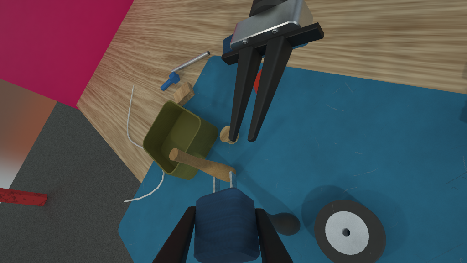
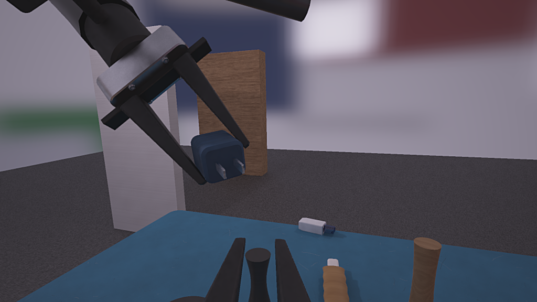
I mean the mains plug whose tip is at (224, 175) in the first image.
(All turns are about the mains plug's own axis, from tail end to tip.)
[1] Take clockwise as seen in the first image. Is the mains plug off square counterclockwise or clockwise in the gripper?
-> counterclockwise
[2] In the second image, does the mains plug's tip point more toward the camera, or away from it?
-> toward
